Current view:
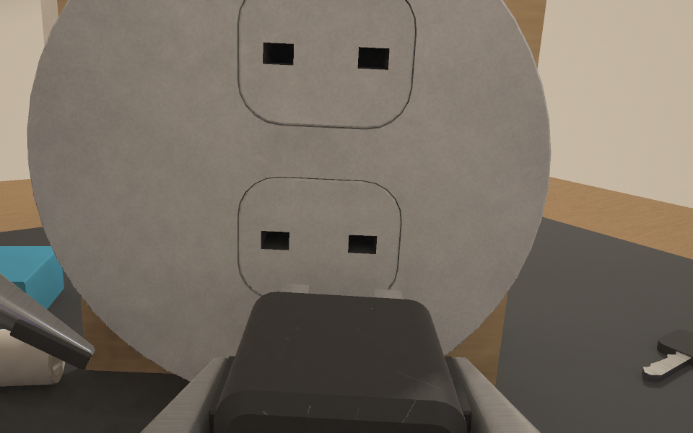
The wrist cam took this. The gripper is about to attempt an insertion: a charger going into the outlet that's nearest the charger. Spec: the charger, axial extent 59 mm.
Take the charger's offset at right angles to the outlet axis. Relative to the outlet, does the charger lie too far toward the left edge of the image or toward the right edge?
It lies too far toward the right edge.

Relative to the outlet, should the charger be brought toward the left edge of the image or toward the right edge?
It should be brought toward the left edge.

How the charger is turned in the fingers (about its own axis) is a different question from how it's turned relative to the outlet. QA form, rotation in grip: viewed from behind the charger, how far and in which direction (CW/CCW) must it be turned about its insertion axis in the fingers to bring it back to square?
3.5° CCW

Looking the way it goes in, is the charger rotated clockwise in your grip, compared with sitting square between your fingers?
Yes

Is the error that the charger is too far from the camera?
Yes
